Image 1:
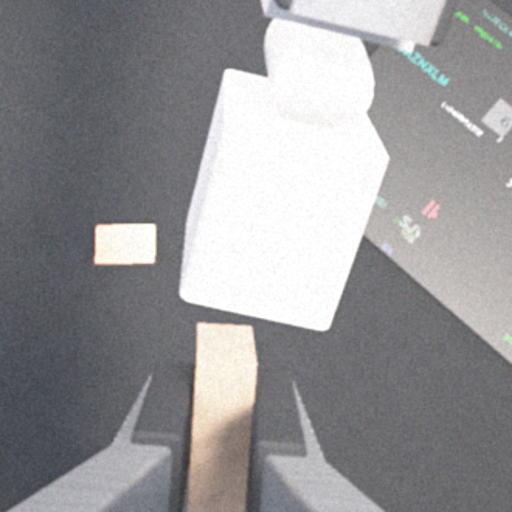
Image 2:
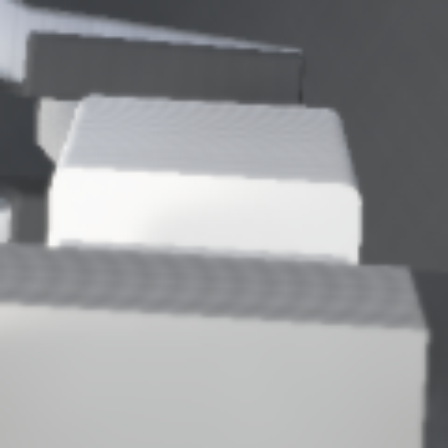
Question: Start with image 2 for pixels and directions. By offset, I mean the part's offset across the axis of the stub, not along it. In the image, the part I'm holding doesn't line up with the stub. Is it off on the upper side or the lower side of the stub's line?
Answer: lower

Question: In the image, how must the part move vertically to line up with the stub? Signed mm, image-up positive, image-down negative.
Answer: +2 mm

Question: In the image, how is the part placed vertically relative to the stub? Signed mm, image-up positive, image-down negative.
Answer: -2 mm

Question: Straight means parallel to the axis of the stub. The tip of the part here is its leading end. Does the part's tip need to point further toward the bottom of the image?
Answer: Yes

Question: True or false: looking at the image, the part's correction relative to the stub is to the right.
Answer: True

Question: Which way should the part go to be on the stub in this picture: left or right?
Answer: right

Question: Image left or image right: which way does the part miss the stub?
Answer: Image left

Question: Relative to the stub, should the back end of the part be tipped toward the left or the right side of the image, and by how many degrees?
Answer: Toward the right side, 10 degrees
